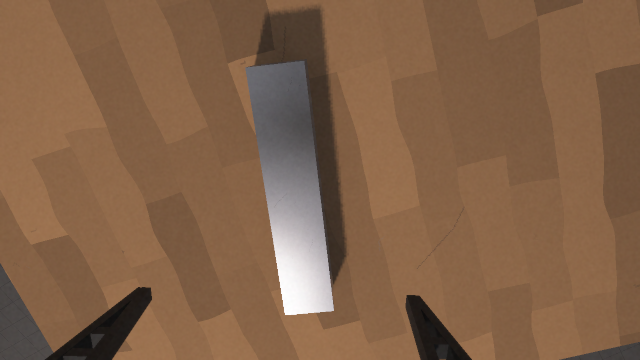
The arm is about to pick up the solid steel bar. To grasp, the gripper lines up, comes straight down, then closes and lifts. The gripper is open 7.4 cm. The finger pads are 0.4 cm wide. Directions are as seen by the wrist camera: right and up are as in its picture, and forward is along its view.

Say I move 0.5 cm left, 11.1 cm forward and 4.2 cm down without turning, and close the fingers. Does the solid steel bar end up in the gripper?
No.

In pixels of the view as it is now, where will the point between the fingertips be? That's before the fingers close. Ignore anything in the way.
[289, 317]
